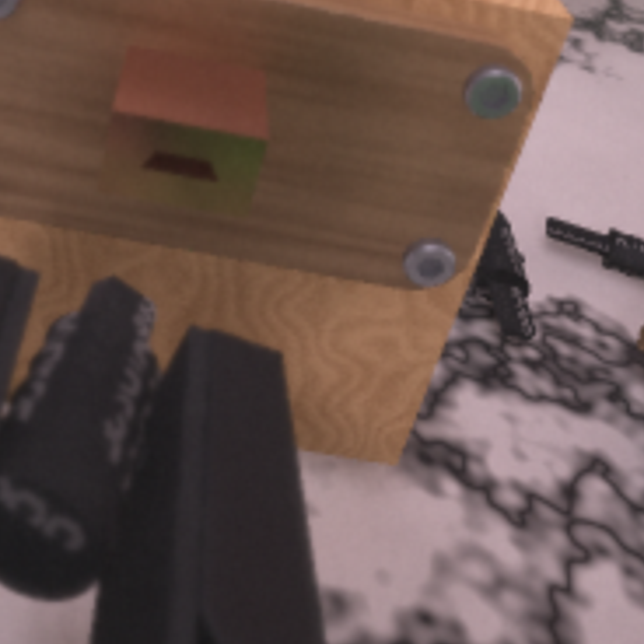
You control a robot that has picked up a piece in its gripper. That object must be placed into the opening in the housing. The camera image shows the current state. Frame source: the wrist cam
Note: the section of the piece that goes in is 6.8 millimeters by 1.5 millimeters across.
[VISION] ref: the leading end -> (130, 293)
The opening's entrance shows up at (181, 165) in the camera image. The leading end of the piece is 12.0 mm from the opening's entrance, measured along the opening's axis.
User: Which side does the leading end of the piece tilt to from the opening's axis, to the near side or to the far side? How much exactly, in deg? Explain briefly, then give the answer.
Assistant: If it were straight, the piece would be seen about 40° from end-on
It's seen about 26° from end-on
Its rear end leans 40 - 26 = 14° to the near side, so its leading end points to the far side
Answer: Far side, 14 degrees
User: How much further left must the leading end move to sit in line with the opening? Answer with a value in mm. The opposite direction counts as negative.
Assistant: -3.4
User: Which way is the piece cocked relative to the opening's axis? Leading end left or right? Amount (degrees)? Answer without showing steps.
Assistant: Right, 6 degrees
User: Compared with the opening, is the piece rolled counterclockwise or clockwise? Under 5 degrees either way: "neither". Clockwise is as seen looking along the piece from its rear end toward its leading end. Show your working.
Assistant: Across its leading end, its midline runs from (105, 276) to (155, 311)
Matched to the opening, that would run from (100, 286) to (159, 301)
So it's rolled about 22° clockwise
Answer: Clockwise
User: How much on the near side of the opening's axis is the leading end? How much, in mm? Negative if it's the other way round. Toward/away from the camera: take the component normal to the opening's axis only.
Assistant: -6.7
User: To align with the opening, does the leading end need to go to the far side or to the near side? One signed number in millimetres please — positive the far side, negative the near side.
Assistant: -6.7
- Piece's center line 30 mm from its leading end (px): (46, 498)
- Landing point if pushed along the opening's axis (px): (141, 217)
